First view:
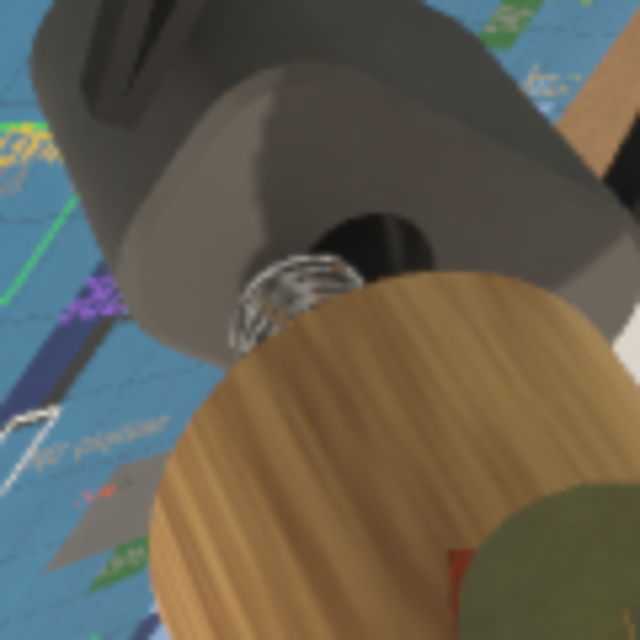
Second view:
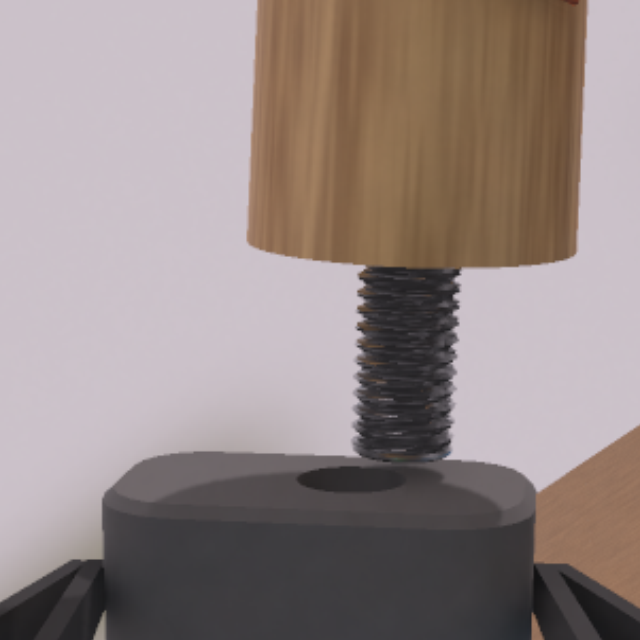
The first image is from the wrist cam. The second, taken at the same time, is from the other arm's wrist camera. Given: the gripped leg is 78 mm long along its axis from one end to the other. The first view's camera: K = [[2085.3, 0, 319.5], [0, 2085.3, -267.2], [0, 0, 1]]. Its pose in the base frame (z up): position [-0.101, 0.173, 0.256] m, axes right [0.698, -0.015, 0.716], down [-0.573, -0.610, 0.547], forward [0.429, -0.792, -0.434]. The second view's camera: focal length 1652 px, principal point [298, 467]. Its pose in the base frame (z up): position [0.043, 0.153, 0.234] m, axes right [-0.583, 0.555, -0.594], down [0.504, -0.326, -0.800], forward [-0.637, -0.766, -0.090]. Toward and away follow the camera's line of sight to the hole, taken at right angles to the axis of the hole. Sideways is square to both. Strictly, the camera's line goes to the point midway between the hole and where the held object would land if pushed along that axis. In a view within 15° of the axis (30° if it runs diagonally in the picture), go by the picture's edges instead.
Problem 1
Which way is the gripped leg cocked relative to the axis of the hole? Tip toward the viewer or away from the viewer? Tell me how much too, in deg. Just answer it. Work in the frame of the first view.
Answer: 2° away

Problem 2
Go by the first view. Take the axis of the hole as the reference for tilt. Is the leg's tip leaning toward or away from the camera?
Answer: It's leaning away from the camera.

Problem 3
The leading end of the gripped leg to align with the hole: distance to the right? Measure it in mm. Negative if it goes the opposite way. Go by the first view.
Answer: 5
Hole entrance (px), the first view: [364, 279]
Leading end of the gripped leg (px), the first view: [297, 314]
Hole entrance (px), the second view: [351, 479]
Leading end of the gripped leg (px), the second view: [401, 451]
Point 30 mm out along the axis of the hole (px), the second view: [353, 158]
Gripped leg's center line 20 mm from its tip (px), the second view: [410, 243]
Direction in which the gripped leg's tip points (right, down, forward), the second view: [-0.03, 0.97, 0.26]
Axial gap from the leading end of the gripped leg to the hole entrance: 2 mm
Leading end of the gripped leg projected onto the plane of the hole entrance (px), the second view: [401, 472]
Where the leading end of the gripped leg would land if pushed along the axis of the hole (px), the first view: [287, 296]

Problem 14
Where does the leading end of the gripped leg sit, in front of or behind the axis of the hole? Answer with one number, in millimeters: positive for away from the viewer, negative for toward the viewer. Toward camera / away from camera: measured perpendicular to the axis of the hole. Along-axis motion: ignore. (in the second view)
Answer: 3

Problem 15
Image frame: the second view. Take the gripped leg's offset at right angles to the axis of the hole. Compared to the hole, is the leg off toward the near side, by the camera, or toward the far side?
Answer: Toward the far side, 3 mm.

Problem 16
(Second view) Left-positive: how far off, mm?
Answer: -5 mm
